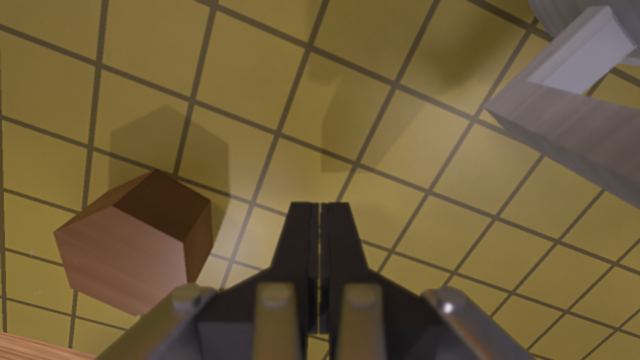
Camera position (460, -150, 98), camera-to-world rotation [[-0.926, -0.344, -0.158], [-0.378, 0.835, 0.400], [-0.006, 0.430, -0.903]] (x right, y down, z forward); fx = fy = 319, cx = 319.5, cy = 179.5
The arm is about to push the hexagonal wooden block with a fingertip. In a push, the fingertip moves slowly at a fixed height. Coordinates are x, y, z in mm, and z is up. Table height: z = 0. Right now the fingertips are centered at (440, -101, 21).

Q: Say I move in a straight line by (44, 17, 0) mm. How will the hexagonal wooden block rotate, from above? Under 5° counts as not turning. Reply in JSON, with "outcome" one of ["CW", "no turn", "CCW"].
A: {"outcome": "CCW"}
